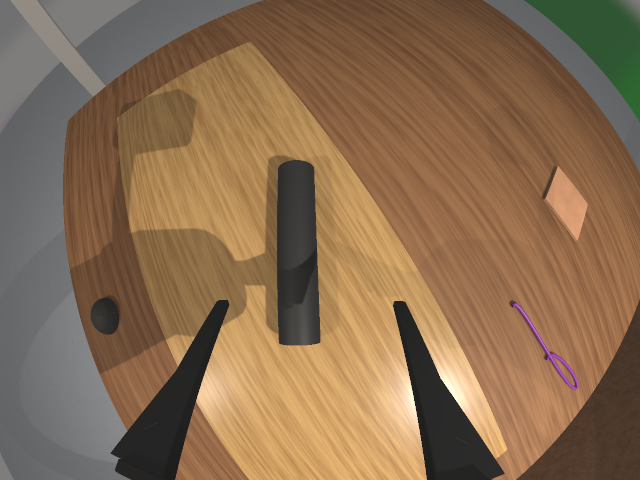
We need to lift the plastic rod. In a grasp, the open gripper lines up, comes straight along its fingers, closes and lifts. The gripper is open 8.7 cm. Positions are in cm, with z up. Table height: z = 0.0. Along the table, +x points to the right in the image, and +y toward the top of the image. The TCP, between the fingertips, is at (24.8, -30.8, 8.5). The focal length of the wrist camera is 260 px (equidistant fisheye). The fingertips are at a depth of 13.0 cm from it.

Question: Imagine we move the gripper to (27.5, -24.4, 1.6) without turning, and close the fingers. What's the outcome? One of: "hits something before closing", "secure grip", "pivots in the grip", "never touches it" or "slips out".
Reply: hits something before closing

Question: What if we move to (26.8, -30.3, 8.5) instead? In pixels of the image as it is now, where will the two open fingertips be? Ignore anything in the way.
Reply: (264, 294) and (428, 291)
